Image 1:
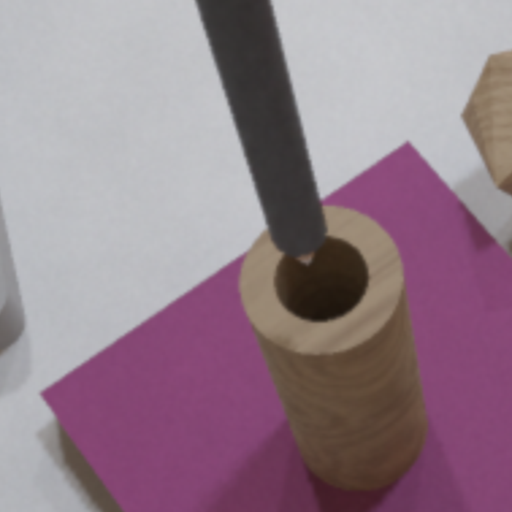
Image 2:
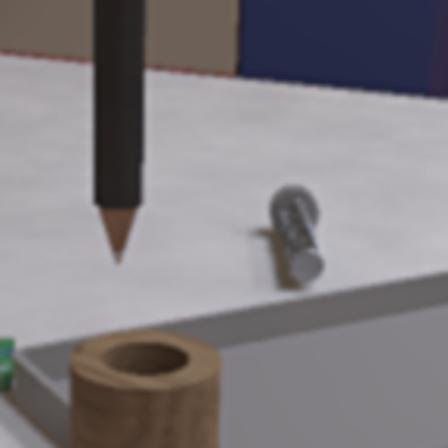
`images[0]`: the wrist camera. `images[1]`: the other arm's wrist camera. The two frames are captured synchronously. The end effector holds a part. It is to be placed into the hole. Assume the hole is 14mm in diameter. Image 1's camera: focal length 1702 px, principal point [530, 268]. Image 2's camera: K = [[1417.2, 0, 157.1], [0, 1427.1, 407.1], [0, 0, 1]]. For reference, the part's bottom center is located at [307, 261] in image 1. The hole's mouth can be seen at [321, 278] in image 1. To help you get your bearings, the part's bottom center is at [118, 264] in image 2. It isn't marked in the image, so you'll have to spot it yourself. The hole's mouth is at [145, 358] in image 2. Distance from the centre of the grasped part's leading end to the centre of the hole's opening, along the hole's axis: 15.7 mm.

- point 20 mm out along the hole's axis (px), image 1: [305, 218]
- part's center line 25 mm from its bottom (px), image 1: [283, 176]
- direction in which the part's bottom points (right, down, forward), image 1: [0.00, 0.42, 0.91]
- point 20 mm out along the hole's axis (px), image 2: [147, 235]
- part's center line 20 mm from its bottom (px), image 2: [118, 132]
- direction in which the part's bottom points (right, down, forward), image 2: [-0.02, 0.91, 0.42]
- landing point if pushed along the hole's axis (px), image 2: [117, 359]
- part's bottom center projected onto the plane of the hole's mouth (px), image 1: [320, 306]
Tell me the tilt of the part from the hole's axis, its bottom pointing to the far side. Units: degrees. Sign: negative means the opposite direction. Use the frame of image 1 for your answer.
0
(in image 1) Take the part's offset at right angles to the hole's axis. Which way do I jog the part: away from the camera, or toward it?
away
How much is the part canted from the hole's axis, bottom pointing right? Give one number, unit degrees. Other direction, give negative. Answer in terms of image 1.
0
